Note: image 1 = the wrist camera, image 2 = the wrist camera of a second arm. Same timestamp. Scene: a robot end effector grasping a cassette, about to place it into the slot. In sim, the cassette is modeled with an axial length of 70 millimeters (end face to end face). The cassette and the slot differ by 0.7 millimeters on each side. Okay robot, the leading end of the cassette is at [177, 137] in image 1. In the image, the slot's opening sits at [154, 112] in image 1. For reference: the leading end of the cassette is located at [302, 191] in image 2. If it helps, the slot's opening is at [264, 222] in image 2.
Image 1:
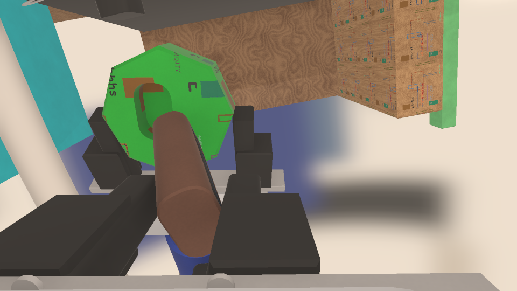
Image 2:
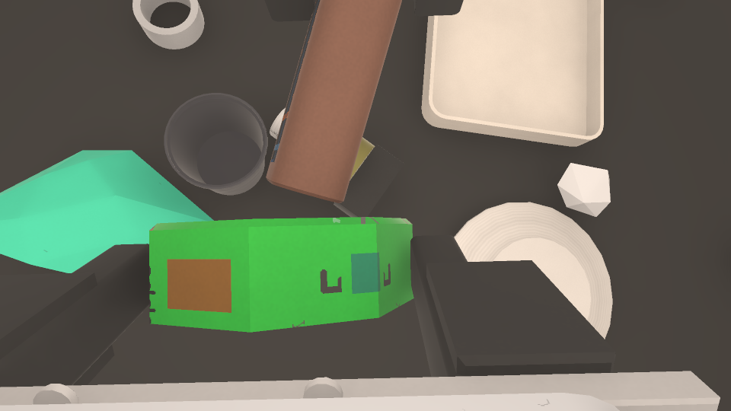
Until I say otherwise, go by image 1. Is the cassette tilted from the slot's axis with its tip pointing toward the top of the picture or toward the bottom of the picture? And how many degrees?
4° up
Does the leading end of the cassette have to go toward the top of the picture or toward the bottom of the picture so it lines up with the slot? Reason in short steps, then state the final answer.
Tip at [177, 137], slot at [154, 112]
Gap along the axis ≈ 7.5 mm
Pushed straight in, it lands at [180, 132]
Its miss has a component of 20.3 px toward the bottom of the picture
Scale that way ≈ 1.8 px/mm
Offset = 20.3 / 1.8 = 11.3 mm
=> up
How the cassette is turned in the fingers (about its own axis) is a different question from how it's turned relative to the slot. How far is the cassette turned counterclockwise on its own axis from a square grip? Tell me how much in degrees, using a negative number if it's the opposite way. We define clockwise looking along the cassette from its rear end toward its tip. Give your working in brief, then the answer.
Across its tip, its midline runs from [162, 144] to [192, 131]
Square in the fingers, that would run from [160, 139] to [193, 135]
So it's rolled about 18° counterclockwise
=> 18
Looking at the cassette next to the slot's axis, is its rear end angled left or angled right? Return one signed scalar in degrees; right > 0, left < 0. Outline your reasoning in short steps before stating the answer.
Tip at [177, 137]
50 mm back along its center line: [189, 191]
If it were straight, that would be at [144, 186]
The difference has a component of 41.7 px right
At about 2.69 px/mm, that's 41.7 / 2.69 = 15.5 mm
Its rear end leans asin(15.5 / 50) = 18° that way, so its tip points left
=> 18
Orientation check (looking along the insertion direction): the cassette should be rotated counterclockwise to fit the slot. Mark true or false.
False
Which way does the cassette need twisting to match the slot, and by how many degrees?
Clockwise, 19°
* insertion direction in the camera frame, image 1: [0.00, -0.39, 0.92]
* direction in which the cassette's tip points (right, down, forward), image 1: [-0.31, -0.44, 0.84]
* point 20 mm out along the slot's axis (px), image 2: [263, 152]
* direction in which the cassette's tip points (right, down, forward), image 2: [-0.28, 0.96, 0.04]
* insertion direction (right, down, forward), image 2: [0.03, 1.00, -0.05]
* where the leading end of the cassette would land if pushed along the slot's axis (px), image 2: [302, 220]
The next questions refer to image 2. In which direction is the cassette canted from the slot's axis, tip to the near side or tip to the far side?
far side
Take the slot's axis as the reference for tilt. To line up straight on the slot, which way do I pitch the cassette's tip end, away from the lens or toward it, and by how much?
Toward the lens, 8°
